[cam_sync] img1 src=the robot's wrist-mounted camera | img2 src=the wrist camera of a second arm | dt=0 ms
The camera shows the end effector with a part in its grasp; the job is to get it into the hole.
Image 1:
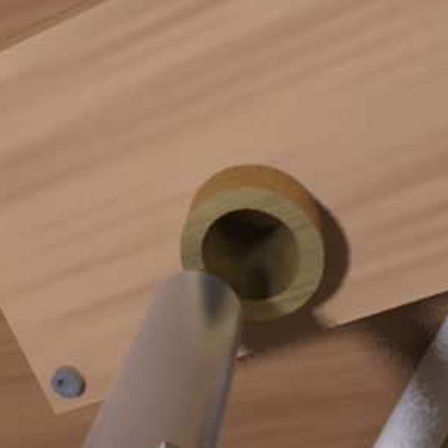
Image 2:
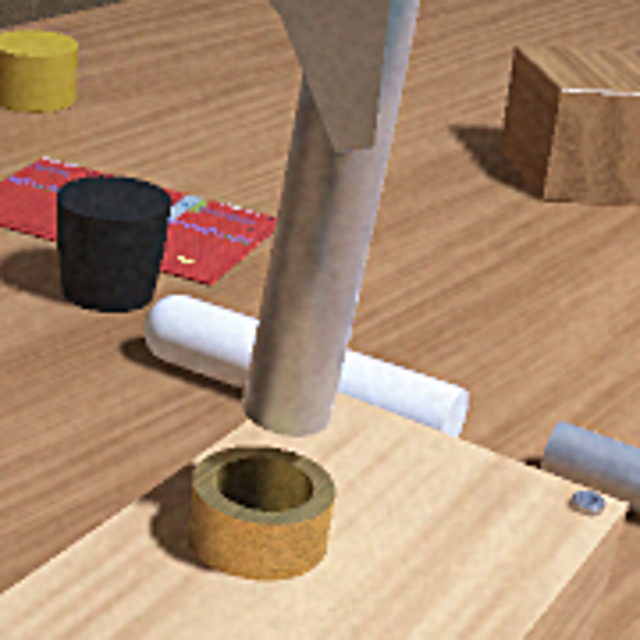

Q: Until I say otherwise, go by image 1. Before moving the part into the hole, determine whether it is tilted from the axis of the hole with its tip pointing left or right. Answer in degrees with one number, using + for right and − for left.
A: 2
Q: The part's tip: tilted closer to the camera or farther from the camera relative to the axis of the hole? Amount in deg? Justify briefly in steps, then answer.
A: Tip at (196, 316)
20 mm back along its center line: (173, 385)
If it were straight, that would be at (176, 398)
The difference has a component of 11.5 px closer to the camera
At about 7.08 px/mm, that's 11.5 / 7.08 = 1.6 mm
Its back end leans asin(1.6 / 20) = 5° that way, so its tip points farther from the camera
Final answer: Farther, 5 degrees
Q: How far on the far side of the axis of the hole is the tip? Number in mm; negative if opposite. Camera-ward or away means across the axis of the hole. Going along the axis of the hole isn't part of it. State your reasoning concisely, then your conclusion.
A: Image 1: tip at (196, 316), hole at (250, 255)
Image 2: tip at (286, 410), hole at (264, 483)
Let g be the gap along the axis, d the offset away from image 1's camera, and s the offset to the right in image 1
s ≈ -6.1 mm
In image 1 it looks 10.0 mm out along the axis: 0.44 g + 0.9 d + 0.05 s = 10.0
In image 2 it looks 11.5 mm out along the axis: 0.84 g + 0.48 d - 0.24 s = 11.5
Solving: g = 7.5 mm, d = 7.8 mm
Final answer: 7.8
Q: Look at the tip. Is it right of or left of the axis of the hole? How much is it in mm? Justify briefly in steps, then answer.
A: Tip at (196, 316), hole at (250, 255)
Gap along the axis ≈ 7.4 mm
Pushed straight in, it lands at (202, 291)
Its miss has a component of 40.7 px left
Scale that way ≈ 6.68 px/mm
Offset = 40.7 / 6.68 = 6.1 mm
Final answer: Left, 6.1 mm
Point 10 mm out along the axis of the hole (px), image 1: (245, 286)
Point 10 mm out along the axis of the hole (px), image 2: (272, 426)
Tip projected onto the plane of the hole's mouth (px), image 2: (281, 451)
